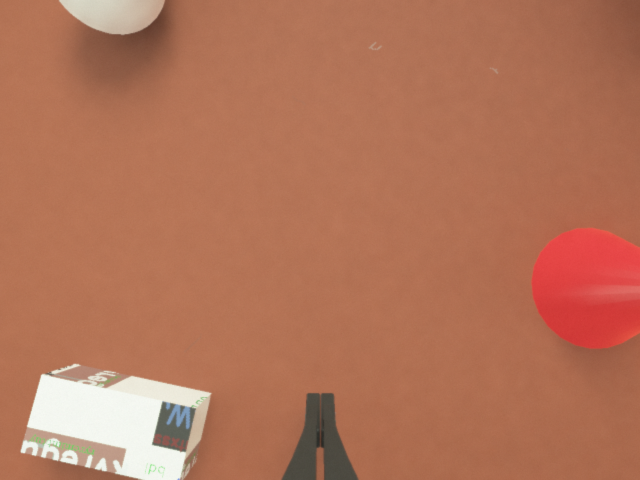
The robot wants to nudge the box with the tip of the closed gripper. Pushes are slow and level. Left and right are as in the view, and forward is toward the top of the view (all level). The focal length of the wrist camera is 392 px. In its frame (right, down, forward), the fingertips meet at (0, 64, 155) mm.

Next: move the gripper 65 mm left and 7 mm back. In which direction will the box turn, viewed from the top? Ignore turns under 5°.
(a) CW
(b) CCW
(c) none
c

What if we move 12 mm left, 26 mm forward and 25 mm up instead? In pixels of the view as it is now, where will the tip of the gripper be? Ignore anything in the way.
(283, 343)
